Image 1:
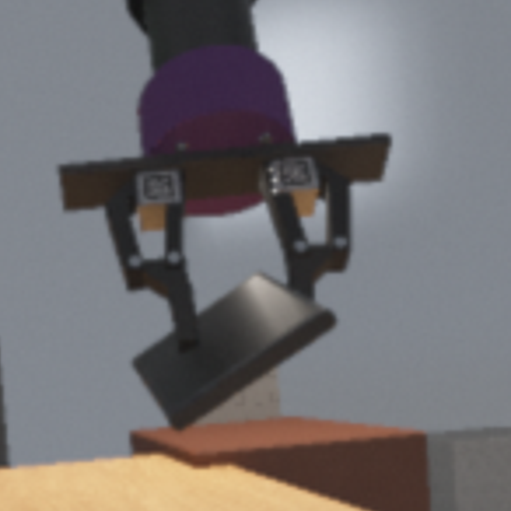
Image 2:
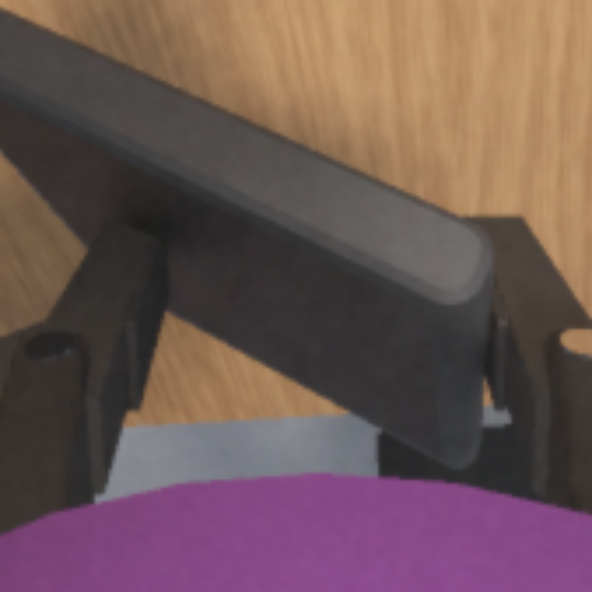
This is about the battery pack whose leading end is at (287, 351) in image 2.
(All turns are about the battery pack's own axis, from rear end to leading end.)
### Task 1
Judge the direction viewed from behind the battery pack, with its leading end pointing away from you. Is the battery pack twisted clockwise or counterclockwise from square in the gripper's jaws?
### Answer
clockwise
